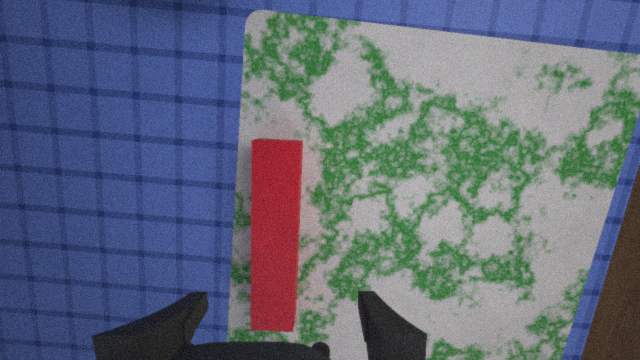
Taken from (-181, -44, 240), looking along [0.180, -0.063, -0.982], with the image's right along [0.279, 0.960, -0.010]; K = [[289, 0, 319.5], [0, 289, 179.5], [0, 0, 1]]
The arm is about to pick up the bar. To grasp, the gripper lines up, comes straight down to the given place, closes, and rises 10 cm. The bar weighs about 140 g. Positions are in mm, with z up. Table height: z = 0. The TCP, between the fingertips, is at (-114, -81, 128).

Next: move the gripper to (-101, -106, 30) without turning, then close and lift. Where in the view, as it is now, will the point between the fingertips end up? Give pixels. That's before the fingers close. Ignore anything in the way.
(275, 247)

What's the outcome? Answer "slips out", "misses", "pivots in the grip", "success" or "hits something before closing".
misses

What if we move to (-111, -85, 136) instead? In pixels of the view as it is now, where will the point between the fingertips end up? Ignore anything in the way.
(274, 319)
